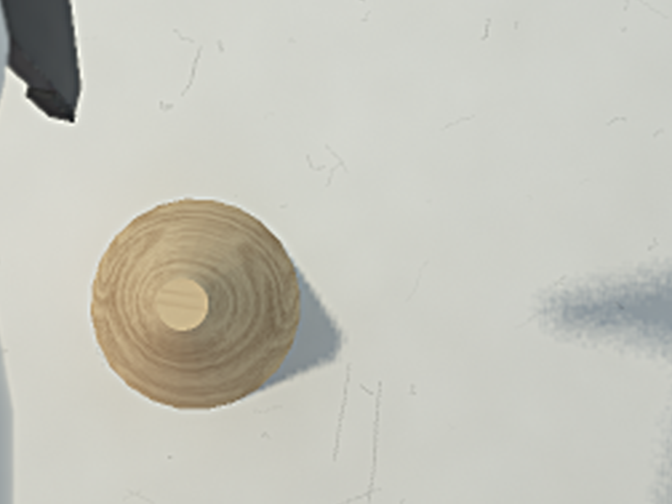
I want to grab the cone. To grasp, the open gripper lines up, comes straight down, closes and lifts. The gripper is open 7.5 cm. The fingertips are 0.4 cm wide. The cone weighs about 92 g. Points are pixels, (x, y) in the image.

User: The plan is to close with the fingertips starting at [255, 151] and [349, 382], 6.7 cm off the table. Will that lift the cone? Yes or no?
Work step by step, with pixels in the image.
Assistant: Way in: clear.
Between the pads: nothing. They close 2.1 cm to the side of it.
Answer: No
